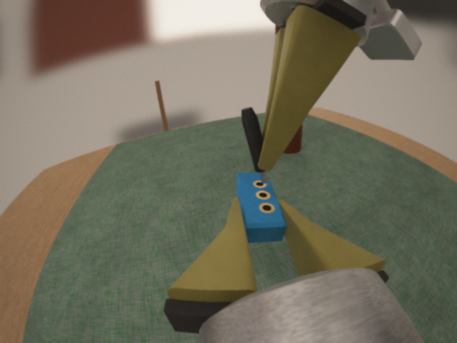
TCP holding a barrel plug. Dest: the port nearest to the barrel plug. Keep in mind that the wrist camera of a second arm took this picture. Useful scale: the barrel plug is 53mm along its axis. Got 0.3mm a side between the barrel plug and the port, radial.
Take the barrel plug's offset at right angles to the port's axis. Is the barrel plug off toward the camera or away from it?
away
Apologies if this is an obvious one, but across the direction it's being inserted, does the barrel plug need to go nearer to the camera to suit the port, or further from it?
nearer
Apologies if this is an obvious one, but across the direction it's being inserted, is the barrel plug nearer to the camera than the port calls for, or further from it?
further
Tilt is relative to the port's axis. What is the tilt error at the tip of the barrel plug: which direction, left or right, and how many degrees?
Right, 17.4°
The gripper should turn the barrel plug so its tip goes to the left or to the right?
So the tip goes to the left.
